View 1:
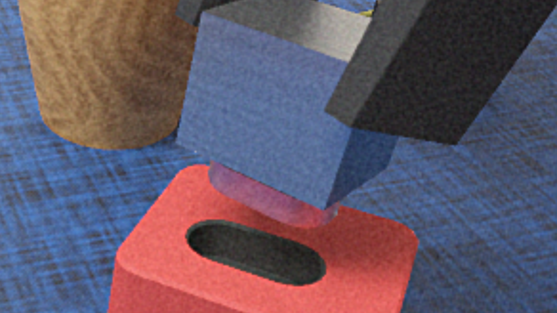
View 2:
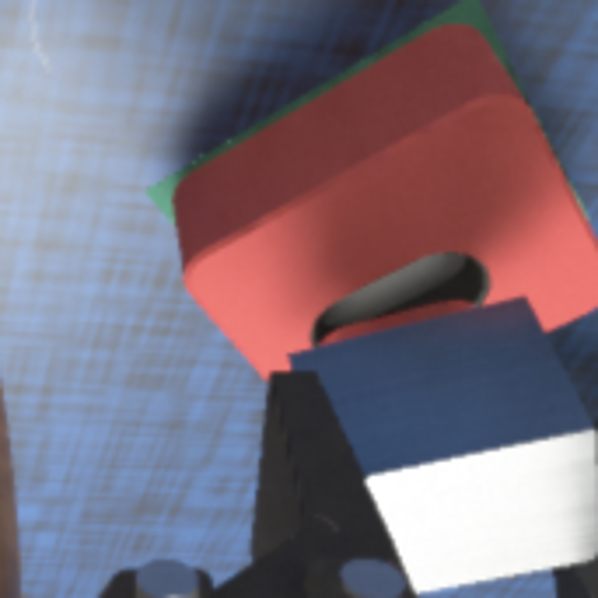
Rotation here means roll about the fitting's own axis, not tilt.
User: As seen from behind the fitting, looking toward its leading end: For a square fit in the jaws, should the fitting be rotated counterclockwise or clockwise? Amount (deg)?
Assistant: 20.4° clockwise

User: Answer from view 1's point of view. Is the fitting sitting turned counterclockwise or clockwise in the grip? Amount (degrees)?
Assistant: 20.4° counterclockwise

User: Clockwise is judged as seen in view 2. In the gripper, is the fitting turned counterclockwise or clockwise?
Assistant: counterclockwise
